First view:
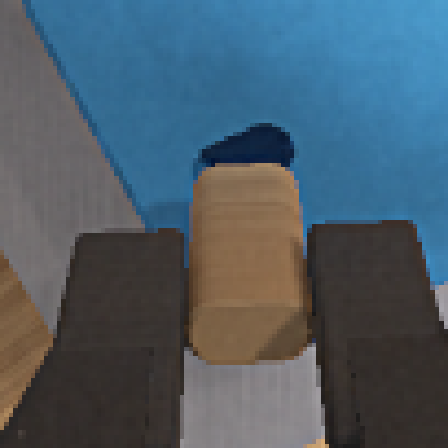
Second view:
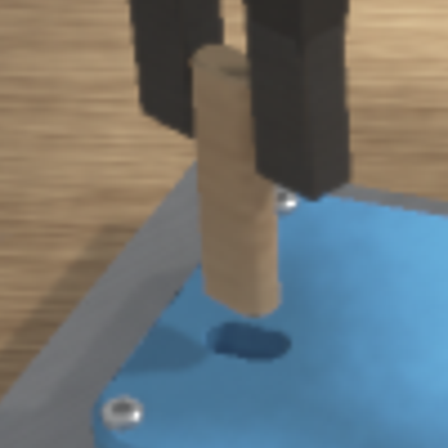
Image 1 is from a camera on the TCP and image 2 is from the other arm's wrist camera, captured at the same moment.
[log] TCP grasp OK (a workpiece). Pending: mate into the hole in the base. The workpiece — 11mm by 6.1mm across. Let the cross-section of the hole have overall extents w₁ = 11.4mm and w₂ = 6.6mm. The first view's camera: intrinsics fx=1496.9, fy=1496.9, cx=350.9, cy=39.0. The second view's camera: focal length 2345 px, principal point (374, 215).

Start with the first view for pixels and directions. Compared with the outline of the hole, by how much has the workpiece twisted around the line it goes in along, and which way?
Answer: Clockwise, 23.8°.
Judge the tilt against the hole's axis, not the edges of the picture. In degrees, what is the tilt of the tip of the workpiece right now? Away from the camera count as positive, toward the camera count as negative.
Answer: +3.1°
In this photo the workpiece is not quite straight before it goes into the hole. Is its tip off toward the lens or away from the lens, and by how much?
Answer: Away from the lens, 3.1°
